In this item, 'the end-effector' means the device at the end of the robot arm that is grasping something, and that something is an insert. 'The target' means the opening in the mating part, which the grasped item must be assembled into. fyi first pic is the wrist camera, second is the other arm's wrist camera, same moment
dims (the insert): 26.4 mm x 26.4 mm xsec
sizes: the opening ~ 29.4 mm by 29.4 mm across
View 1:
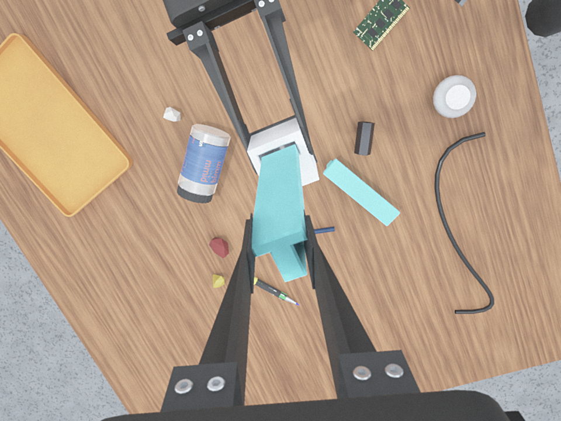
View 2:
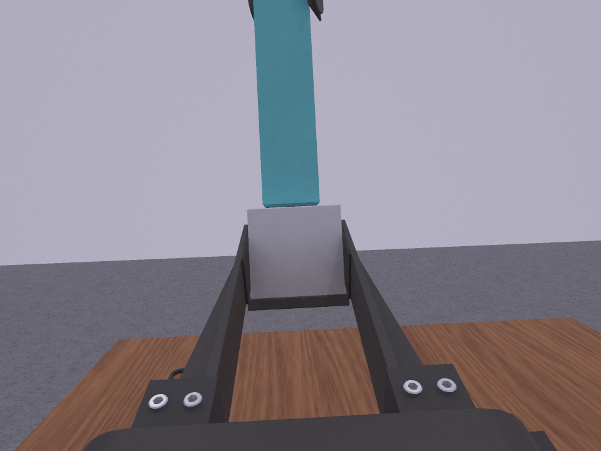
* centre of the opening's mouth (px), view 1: (283, 165)
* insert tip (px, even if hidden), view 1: (285, 165)
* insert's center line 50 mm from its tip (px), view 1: (285, 194)
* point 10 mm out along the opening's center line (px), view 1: (283, 170)
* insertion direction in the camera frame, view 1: [0.01, -0.46, 0.89]
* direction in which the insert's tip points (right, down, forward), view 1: [0.01, -0.47, 0.88]
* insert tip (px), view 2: (291, 208)
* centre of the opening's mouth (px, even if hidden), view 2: (293, 209)
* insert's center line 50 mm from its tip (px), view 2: (286, 108)
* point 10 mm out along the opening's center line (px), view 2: (292, 189)
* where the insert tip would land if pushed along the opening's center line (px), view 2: (291, 209)
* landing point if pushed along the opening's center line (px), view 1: (285, 165)
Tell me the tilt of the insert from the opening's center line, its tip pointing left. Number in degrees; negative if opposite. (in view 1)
0
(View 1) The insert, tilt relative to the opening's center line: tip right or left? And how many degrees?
0°
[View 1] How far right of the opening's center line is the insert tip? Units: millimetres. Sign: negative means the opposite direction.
+1.0
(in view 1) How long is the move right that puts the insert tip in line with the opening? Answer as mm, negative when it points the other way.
-1.0
